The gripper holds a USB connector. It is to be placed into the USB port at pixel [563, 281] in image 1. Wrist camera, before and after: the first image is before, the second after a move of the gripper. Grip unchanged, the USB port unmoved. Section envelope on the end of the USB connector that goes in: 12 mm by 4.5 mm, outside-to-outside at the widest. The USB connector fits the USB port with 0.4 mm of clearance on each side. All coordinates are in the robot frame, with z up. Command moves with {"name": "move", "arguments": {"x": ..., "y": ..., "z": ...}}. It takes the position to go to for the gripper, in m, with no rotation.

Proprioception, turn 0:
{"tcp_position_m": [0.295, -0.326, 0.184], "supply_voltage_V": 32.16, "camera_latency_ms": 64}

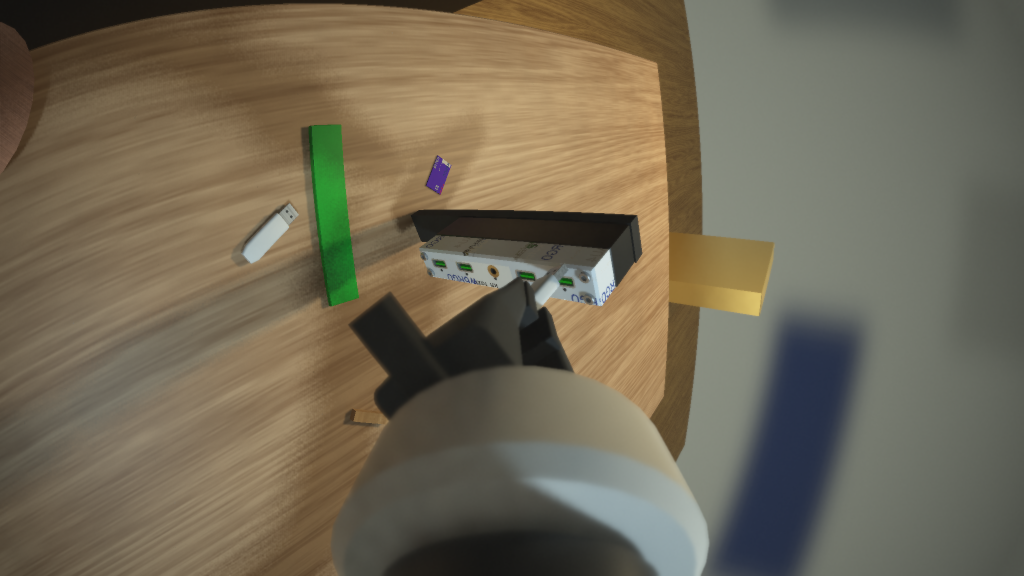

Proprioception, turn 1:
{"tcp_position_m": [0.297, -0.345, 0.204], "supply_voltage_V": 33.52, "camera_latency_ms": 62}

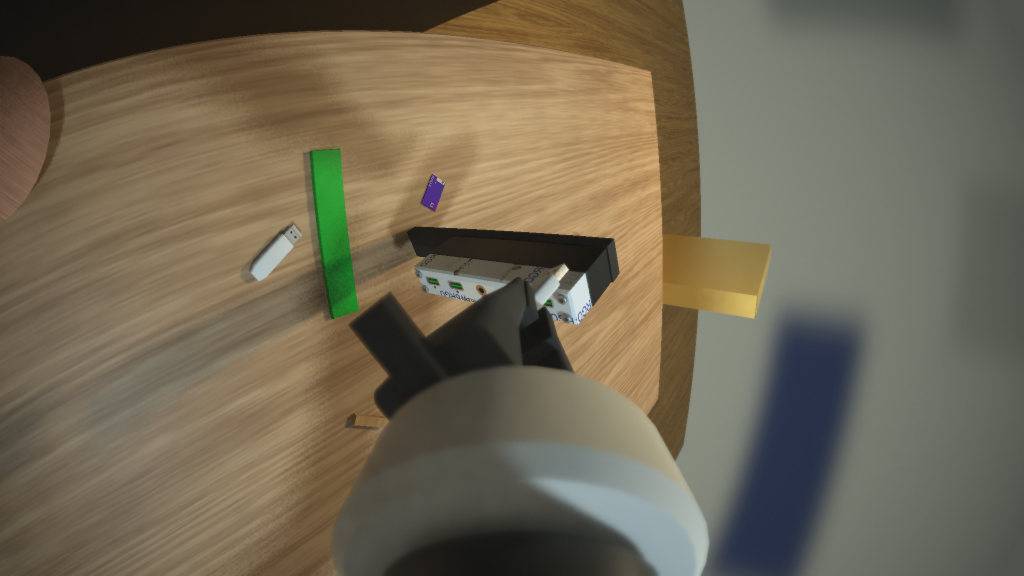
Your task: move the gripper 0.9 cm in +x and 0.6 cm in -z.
{"name": "move", "arguments": {"x": 0.306, "y": -0.345, "z": 0.198}}
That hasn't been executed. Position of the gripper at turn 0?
[0.295, -0.326, 0.184]
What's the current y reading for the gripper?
-0.345 m
